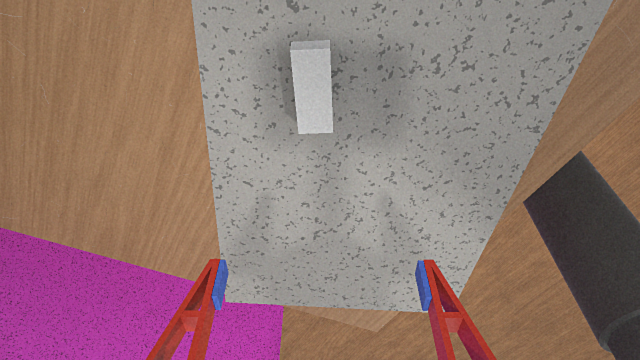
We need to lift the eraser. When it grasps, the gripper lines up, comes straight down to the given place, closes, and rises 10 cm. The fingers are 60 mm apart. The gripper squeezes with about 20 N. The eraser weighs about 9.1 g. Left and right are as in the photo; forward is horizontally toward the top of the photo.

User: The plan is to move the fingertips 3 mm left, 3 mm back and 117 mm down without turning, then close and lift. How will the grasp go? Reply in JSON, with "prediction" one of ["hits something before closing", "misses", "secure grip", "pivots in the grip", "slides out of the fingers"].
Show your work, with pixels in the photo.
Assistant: Open fingertips: [260, 95] and [371, 95]
Their height above the table: 13 mm
Way in: clear.
Between the pads: nothing. They close 2 mm short of it.
Answer: {"prediction": "misses"}

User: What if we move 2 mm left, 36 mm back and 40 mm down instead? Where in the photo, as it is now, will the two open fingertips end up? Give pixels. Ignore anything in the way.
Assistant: [251, 245] and [385, 245]

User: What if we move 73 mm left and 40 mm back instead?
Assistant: [51, 330] and [208, 331]
